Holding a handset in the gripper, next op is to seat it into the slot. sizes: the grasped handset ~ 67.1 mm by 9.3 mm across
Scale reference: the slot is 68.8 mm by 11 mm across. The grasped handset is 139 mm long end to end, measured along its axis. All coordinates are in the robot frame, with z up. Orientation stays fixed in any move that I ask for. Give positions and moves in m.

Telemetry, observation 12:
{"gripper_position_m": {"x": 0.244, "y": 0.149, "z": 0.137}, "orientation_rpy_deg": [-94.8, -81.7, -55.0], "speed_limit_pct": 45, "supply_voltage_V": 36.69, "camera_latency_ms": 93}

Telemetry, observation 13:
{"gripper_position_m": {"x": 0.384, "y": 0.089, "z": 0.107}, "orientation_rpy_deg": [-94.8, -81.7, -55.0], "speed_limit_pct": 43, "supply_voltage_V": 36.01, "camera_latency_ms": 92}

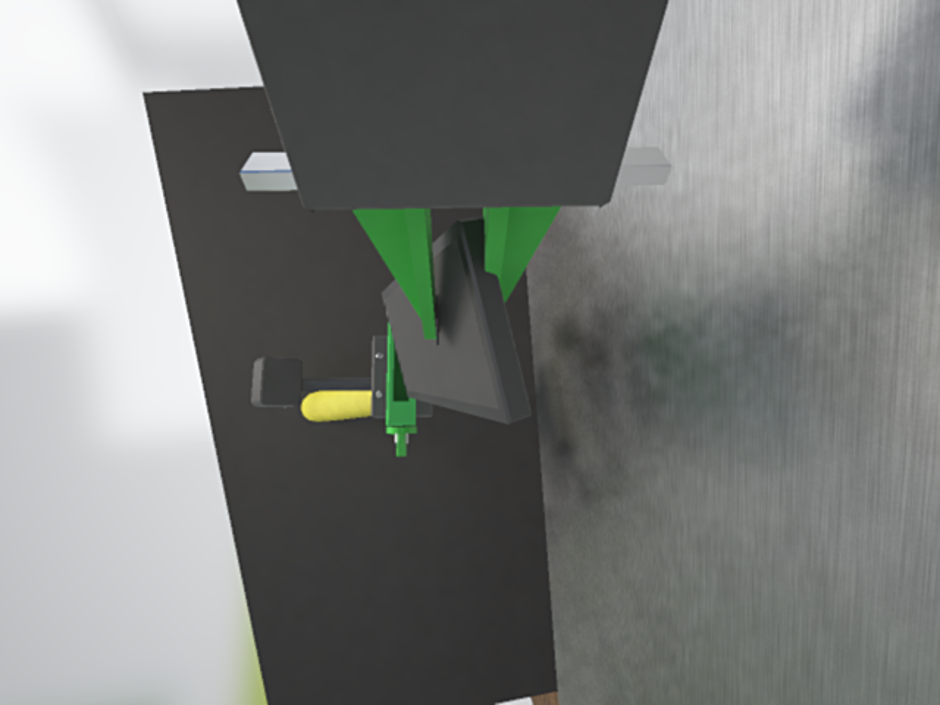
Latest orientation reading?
[-94.8, -81.7, -55.0]
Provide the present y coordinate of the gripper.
0.089 m
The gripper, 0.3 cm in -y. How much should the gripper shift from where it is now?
{"x": 0.000, "y": -0.003, "z": 0.000}
